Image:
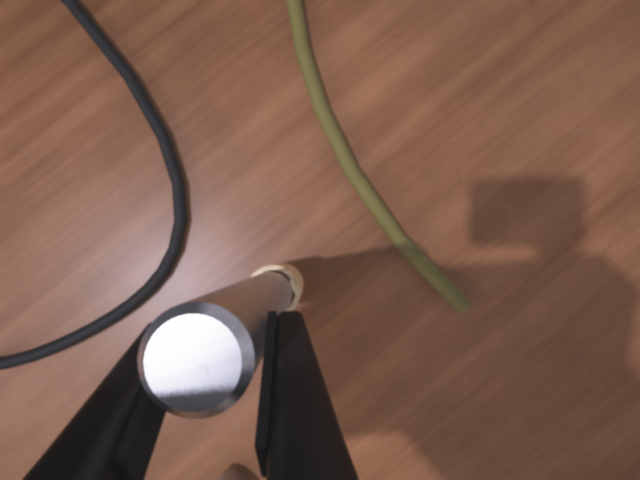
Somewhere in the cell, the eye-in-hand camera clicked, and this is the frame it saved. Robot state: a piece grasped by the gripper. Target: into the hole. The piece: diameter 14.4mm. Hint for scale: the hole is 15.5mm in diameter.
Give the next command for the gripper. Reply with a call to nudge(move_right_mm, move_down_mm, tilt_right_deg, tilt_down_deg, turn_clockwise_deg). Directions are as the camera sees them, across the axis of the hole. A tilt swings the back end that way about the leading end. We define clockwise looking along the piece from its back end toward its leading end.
nudge(0.0, 0.3, 0, 0, 0)
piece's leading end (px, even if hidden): [270, 293]
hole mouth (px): [272, 292]
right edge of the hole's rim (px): [295, 292]
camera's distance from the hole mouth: 14.5 cm
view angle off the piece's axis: 8.2°
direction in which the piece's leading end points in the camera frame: [-0.01, 0.03, 1.00]
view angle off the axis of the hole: 7.9°
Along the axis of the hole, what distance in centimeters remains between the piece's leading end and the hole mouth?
Unclear when looking along the axis: roughly 0.50 to 2.00 cm. A side view would help.
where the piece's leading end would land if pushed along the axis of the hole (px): [272, 291]
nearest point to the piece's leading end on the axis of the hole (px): [270, 294]
